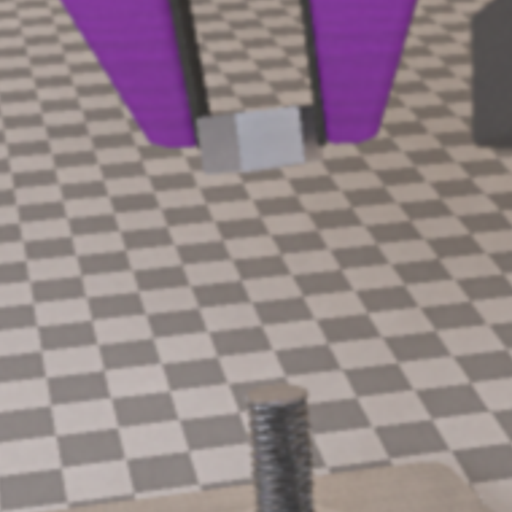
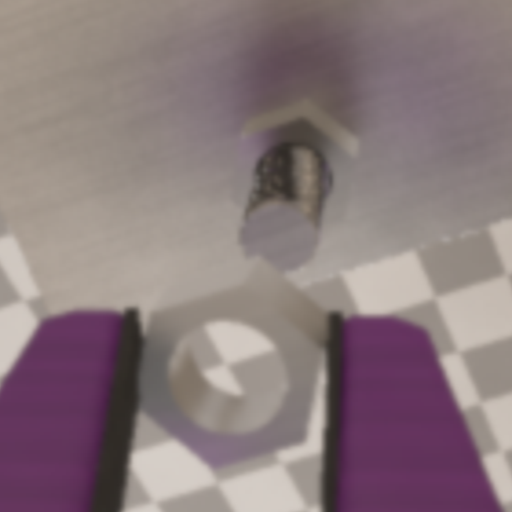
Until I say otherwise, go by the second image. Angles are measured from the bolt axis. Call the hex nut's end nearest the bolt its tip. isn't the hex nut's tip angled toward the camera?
no
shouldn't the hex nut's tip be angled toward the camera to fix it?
yes
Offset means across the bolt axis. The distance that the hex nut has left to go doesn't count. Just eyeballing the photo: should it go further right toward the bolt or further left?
It should go further right.
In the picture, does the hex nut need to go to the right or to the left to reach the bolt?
It needs to go to the right.
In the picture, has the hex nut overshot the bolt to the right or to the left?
It has overshot to the left.
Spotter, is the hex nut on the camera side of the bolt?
Yes
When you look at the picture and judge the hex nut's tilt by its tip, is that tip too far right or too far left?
The tip is too far right.
